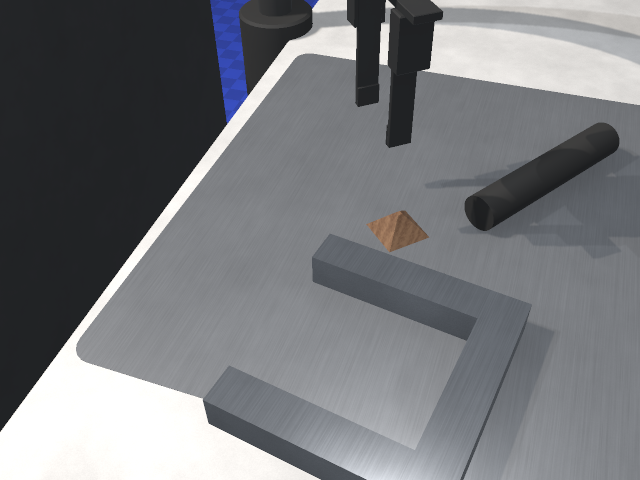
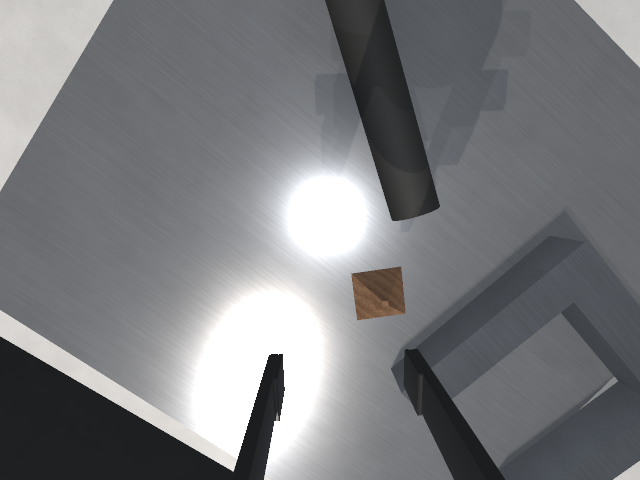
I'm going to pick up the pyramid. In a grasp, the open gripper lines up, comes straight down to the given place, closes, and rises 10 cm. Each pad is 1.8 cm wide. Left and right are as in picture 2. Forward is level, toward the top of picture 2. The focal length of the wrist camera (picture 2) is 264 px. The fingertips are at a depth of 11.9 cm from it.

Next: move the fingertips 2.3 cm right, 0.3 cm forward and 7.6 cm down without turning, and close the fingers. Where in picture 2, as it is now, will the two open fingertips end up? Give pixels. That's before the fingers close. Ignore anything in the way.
(327, 299) and (400, 297)

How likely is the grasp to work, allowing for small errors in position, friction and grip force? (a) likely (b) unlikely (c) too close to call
b

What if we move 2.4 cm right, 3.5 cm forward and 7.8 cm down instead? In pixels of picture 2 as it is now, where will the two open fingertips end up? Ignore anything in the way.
(329, 257) and (404, 254)

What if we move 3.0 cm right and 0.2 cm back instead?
(351, 374) and (470, 370)

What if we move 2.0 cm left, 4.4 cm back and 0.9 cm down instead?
(248, 438) and (354, 434)
